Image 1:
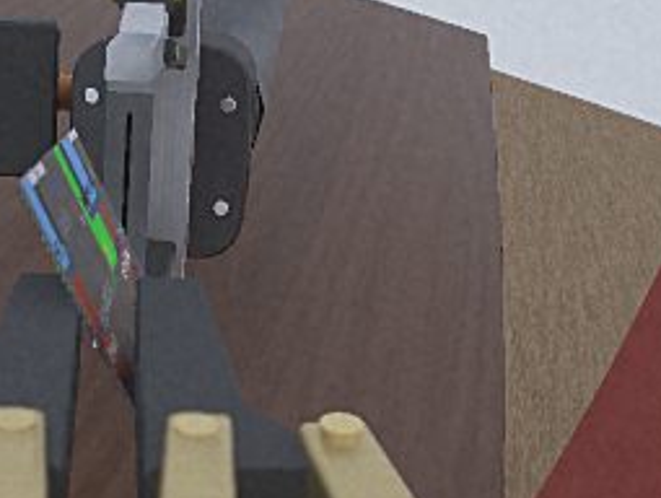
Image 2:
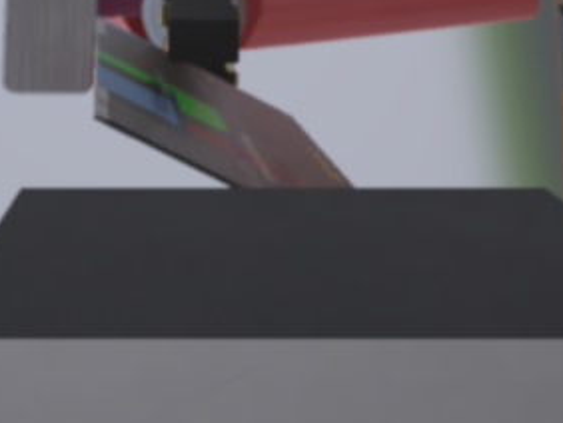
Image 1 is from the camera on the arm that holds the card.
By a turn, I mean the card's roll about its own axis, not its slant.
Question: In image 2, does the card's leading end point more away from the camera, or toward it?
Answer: Toward

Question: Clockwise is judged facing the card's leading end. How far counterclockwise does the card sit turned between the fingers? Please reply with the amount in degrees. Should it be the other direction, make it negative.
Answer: -27.5

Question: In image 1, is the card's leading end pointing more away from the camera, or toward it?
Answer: Away

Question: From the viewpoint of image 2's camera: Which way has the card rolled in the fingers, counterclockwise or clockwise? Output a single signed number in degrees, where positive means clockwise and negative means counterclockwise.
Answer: +27.5

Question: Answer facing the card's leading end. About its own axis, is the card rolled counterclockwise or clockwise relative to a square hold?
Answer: Clockwise
